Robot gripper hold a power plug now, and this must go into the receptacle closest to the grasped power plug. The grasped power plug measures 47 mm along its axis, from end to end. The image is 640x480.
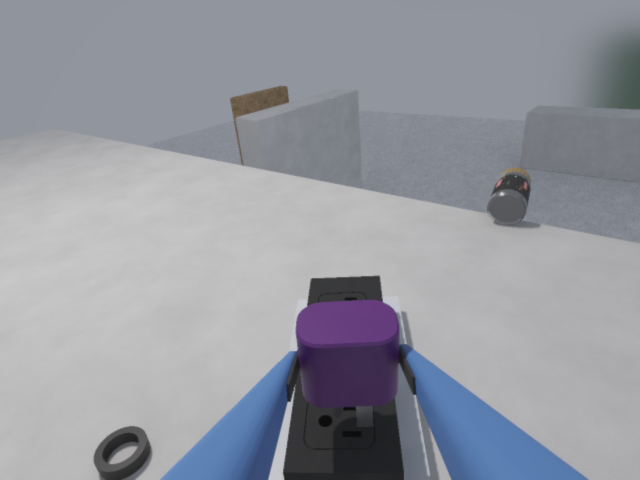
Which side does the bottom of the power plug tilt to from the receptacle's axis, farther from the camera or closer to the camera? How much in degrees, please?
farther, 0.3°
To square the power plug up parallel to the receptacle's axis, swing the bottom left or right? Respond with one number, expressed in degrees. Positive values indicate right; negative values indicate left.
1.2
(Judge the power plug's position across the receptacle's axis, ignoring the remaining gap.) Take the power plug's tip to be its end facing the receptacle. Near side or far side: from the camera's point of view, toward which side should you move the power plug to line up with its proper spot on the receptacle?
Far side
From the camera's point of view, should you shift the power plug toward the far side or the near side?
The far side
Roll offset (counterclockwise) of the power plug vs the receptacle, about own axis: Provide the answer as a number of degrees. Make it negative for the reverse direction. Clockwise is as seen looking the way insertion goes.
3.0
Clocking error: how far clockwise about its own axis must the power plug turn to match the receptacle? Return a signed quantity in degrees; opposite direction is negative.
3.0
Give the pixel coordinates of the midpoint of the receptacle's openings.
[339, 420]
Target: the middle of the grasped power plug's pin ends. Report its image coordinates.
[350, 412]
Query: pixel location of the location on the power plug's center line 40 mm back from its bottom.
[347, 336]
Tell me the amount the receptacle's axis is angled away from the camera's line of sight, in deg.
38.9°
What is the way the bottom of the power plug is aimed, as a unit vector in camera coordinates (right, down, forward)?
[0.07, 0.88, 0.47]
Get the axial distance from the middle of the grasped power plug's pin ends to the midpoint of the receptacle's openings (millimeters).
6 mm
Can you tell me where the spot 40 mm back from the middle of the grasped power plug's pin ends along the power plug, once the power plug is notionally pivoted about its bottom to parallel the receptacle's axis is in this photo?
[345, 336]
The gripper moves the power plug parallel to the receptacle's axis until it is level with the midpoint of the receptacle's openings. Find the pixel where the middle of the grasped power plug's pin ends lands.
[351, 422]
